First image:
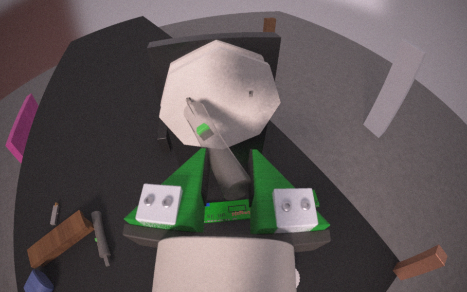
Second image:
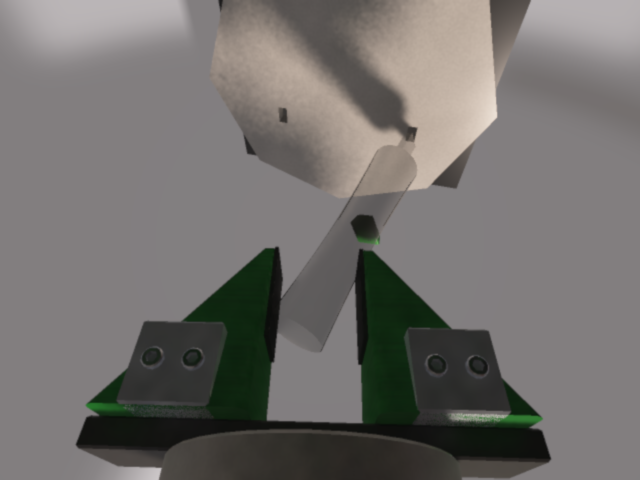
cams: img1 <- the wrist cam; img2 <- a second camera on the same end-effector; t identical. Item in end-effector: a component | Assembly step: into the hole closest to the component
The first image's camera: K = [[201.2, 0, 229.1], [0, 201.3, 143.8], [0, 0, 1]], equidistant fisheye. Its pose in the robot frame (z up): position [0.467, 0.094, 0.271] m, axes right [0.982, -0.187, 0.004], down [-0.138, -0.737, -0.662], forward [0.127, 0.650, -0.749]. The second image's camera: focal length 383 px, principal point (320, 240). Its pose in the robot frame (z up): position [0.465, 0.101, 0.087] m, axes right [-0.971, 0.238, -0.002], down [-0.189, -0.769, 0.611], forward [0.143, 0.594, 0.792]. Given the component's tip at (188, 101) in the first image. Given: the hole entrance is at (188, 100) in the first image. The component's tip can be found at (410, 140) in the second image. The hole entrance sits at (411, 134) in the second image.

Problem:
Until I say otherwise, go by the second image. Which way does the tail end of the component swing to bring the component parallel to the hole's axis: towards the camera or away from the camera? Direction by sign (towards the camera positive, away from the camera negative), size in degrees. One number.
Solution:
1

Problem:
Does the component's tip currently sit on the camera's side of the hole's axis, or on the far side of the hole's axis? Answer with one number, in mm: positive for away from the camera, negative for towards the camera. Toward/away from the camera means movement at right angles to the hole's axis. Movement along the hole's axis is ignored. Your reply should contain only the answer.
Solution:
1

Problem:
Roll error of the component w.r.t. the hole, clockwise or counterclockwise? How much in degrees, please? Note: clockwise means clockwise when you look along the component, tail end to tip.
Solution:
Counterclockwise, 23°

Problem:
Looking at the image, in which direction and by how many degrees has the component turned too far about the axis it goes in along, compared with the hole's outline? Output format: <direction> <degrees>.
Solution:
counterclockwise 23

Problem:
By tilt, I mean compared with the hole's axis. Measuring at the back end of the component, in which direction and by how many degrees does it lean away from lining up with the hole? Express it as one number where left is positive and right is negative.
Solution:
+14°

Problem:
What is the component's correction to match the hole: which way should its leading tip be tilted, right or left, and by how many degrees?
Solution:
Left, 14 degrees

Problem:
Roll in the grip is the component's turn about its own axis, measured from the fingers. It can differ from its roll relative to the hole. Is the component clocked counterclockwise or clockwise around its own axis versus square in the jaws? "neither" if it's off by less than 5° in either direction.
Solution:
Counterclockwise
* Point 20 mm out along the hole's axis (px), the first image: (189, 116)
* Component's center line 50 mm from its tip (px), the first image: (211, 142)
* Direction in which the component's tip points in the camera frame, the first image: [-0.42, -0.65, 0.63]
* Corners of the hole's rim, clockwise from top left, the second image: (408, 126), (417, 127), (414, 142), (405, 140)
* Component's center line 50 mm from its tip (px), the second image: (354, 233)
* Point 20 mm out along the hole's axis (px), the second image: (405, 168)
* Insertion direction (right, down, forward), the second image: [0.24, -0.77, 0.59]
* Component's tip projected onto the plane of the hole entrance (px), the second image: (410, 137)
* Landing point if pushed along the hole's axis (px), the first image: (188, 99)
